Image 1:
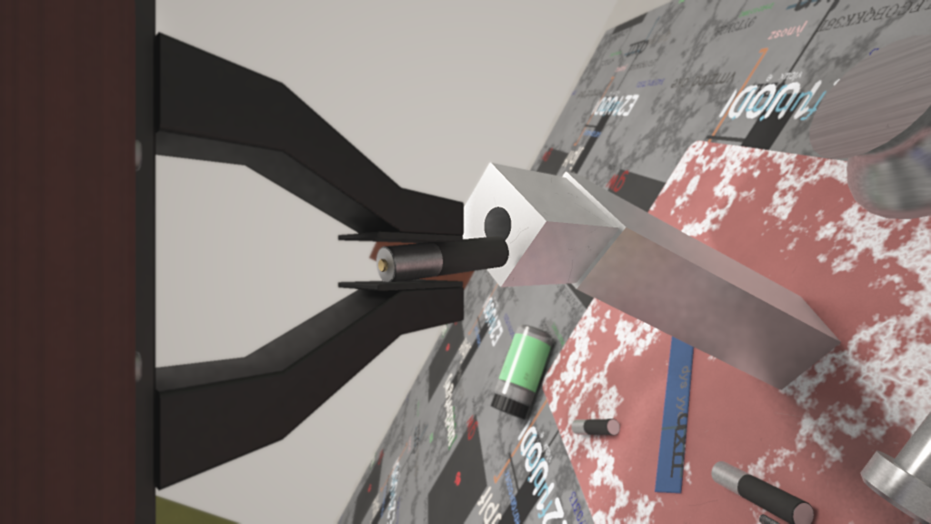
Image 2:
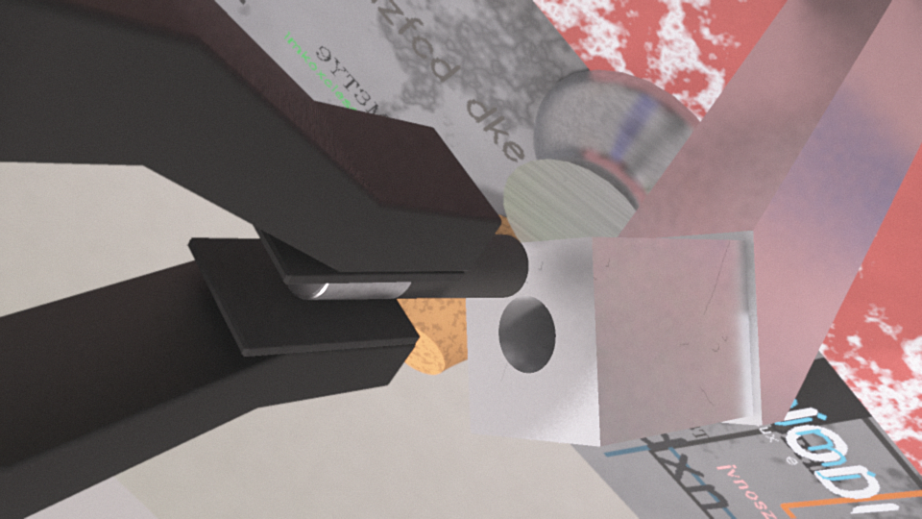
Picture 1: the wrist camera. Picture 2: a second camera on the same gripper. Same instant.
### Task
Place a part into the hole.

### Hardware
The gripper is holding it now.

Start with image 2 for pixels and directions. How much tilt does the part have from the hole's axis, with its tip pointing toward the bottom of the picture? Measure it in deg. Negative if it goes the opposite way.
1
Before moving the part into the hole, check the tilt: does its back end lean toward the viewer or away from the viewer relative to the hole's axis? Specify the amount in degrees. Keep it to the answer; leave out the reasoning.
7° toward
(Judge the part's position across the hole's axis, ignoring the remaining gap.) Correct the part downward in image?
Yes
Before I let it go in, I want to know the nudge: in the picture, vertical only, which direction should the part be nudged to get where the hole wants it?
Down
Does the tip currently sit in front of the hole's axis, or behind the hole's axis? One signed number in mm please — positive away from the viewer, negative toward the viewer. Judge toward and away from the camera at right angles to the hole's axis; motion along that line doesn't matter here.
-2.3
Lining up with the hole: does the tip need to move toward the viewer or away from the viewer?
away
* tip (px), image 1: [498, 251]
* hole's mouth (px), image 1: [497, 225]
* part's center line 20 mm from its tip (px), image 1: [452, 257]
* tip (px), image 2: [504, 266]
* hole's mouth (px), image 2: [526, 334]
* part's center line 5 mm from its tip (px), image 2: [486, 265]
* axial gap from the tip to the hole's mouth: 7.1 mm
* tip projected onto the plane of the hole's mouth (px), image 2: [533, 265]
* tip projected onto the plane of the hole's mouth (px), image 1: [512, 251]
